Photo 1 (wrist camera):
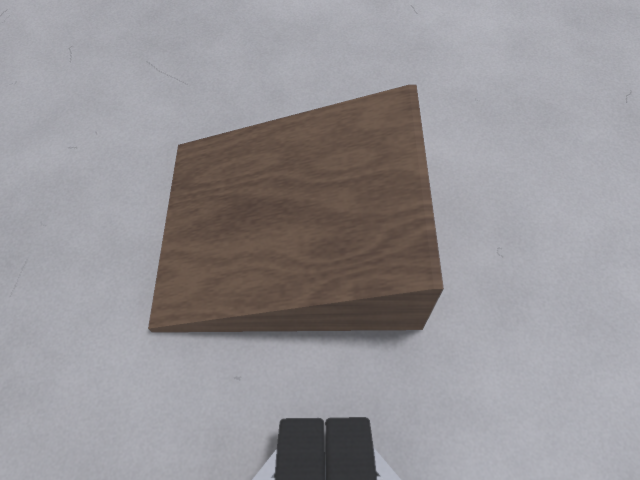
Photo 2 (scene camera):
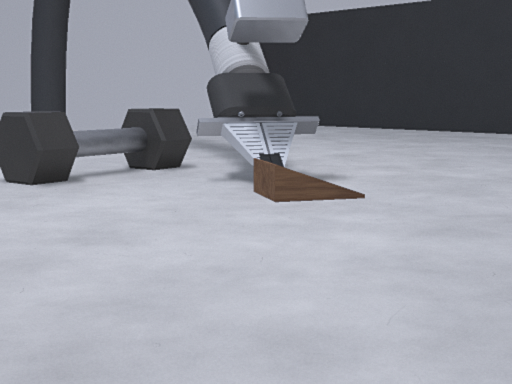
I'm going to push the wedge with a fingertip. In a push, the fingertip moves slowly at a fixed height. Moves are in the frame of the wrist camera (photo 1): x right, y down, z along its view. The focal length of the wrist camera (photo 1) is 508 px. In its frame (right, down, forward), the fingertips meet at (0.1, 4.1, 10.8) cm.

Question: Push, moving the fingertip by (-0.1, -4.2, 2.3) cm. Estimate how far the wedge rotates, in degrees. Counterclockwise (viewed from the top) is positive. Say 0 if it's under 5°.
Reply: 0

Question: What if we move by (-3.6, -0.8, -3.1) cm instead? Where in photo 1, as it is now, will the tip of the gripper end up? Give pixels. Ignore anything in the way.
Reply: (93, 455)
